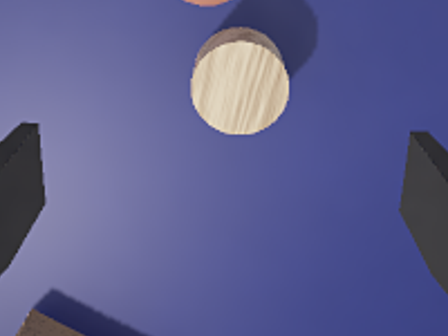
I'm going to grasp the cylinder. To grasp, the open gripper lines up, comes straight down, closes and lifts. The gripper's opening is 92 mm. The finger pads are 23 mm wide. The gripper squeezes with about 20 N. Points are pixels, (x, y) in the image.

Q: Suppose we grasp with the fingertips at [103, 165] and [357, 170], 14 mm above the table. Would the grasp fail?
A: Yes.
